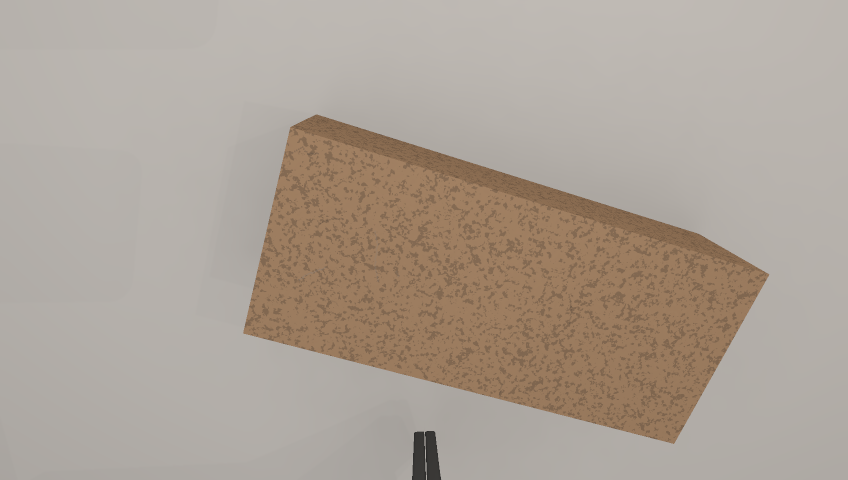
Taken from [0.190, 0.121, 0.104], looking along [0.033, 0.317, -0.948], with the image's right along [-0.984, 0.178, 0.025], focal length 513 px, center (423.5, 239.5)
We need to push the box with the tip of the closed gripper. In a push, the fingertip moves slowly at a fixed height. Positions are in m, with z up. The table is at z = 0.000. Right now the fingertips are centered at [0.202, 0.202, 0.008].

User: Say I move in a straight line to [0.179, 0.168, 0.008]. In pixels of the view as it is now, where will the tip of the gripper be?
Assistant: [502, 295]

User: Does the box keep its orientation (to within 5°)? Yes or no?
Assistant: No

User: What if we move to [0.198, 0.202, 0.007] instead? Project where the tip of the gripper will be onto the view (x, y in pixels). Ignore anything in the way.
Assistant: [438, 440]

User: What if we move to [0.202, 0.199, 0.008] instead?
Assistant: [423, 436]
